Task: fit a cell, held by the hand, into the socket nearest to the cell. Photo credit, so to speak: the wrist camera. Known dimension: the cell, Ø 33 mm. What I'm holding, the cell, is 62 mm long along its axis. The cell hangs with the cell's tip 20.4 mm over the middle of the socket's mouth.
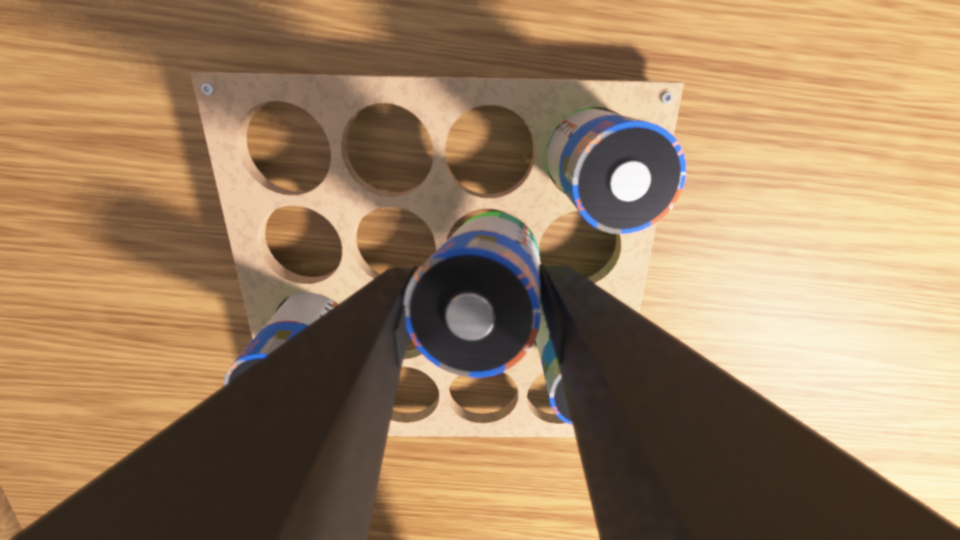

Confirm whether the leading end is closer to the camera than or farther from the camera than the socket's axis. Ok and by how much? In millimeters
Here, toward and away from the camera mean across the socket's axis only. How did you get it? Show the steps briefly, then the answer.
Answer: Leading end at (494, 255), socket at (487, 248)
Gap along the axis ≈ 20.4 mm
Pushed straight in, it lands at (492, 237)
Its miss has a component of 11.2 px closer to the camera
Scale that way ≈ 2.24 px/mm
Offset = 11.2 / 2.24 = 5.0 mm
Answer: 5.0 mm closer
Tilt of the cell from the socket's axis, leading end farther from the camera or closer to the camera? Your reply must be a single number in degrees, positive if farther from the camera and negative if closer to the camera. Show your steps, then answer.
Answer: Leading end at (494, 255)
50 mm back along its center line: (476, 300)
If it were straight, that would be at (502, 326)
The difference has a component of 26.5 px closer to the camera
At about 3.31 px/mm, that's 26.5 / 3.31 = 8.0 mm
Its tail end leans asin(8.0 / 50) = 9° that way, so its leading end points farther from the camera
Answer: 9
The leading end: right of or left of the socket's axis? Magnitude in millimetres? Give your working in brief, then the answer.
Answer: Leading end at (494, 255), socket at (487, 248)
Gap along the axis ≈ 20.4 mm
Pushed straight in, it lands at (492, 237)
Its miss has a component of 6.4 px right
Scale that way ≈ 2.39 px/mm
Offset = 6.4 / 2.39 = 2.7 mm
Answer: 2.7 mm right
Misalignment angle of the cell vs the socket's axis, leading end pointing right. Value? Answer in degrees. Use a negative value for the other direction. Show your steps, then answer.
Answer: Leading end at (494, 255)
50 mm back along its center line: (476, 300)
If it were straight, that would be at (502, 326)
The difference has a component of 23.2 px left
At about 3.79 px/mm, that's 23.2 / 3.79 = 6.1 mm
Its tail end leans asin(6.1 / 50) = 7° that way, so its leading end points right
Answer: 7
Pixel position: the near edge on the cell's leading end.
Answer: (491, 211)
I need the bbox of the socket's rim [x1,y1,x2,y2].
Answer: [445, 208, 528, 286]
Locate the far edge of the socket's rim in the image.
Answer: (490, 286)
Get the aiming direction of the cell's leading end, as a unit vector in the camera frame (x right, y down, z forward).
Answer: [0.13, -0.26, 0.96]
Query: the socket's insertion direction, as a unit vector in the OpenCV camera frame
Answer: [-0.01, -0.41, 0.91]
